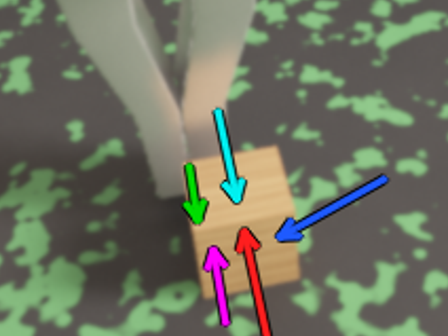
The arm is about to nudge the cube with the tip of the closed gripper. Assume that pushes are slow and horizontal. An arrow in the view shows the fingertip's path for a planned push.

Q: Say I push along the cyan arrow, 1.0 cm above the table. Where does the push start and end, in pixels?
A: From [218, 111] to [236, 199]

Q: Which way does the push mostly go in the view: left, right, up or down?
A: down

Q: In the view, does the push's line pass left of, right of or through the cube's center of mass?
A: Through it

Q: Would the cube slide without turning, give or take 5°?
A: Yes
